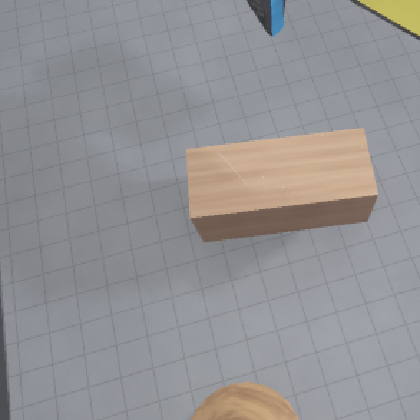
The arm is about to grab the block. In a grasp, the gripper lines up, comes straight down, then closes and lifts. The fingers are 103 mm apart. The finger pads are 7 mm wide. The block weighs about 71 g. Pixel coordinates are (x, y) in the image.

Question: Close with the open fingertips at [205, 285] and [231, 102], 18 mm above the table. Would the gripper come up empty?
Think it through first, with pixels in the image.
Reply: Way in: clear.
The fingers overlap it by 18 mm from their tips.
Width at the pads: 37 mm
Once gripped, the pads press on it about 10° from head-on.
Weight: about 71 g
Center of mass: [281, 187], 32 mm horizontally from the middle of where it's gripped
The pads can hold that.
Answer: No
